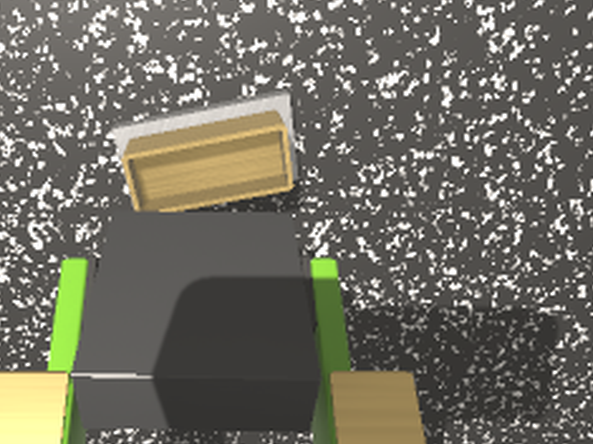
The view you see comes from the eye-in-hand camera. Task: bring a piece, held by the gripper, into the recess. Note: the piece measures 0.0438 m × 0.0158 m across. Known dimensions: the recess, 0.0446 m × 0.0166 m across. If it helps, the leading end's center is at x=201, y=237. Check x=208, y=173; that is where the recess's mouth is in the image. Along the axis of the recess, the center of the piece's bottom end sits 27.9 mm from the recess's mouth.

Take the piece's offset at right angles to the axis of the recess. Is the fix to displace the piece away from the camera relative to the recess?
No
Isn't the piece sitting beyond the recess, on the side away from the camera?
Yes
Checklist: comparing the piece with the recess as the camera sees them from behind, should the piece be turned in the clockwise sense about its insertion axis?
No
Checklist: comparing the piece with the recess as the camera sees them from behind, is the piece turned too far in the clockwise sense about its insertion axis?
Yes
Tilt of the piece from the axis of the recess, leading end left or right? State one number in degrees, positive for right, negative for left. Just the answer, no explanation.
2
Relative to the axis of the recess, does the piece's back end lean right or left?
Left
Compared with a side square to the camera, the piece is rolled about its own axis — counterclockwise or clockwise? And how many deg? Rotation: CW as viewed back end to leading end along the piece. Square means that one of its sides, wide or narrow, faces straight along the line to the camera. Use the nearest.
Counterclockwise, 2°
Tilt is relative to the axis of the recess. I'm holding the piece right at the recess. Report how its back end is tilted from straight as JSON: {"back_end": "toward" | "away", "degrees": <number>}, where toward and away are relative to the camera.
{"back_end": "away", "degrees": 11}
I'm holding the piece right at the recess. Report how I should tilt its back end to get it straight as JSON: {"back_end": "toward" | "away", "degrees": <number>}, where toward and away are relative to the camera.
{"back_end": "toward", "degrees": 11}
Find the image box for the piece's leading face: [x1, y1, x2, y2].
[112, 210, 291, 263]
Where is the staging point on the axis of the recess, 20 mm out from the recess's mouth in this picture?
x=209, y=197
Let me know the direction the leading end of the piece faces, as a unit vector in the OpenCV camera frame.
[0.02, -0.66, 0.75]
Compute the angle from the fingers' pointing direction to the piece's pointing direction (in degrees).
20°
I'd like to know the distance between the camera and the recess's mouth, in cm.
16.7 cm
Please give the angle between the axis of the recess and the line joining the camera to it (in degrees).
18°
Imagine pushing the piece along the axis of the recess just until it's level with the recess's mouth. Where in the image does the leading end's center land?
x=201, y=198
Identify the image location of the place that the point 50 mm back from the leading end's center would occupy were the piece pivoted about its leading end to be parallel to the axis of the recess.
x=202, y=354
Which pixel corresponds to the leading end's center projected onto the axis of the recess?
x=210, y=208
